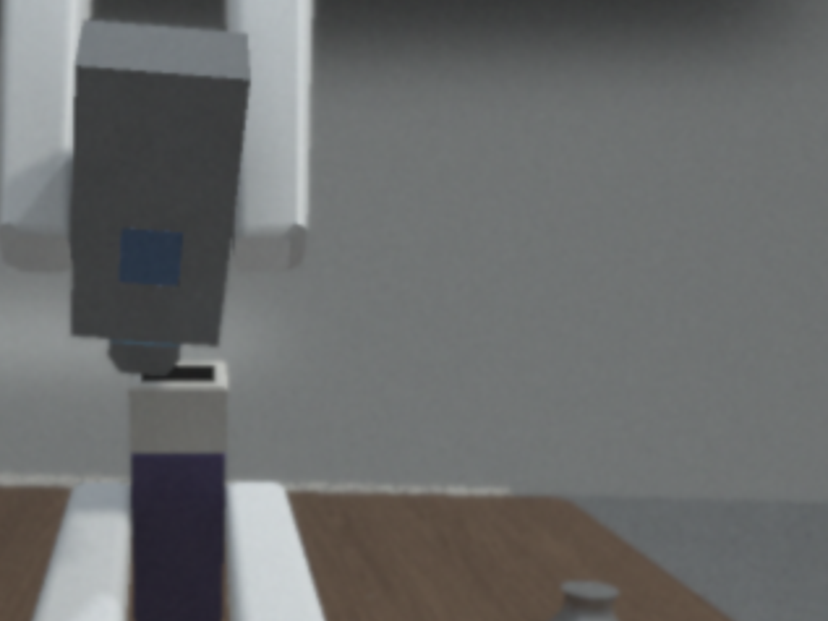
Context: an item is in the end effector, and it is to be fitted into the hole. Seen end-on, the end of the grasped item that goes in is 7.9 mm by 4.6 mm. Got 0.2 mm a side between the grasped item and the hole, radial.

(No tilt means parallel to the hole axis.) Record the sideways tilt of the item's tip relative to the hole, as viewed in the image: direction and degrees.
Left, 4°

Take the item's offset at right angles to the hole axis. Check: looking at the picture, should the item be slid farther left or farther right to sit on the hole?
Farther right

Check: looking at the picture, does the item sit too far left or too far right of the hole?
Too far left

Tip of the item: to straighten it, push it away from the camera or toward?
Toward

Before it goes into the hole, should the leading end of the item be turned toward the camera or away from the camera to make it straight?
toward

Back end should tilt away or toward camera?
away
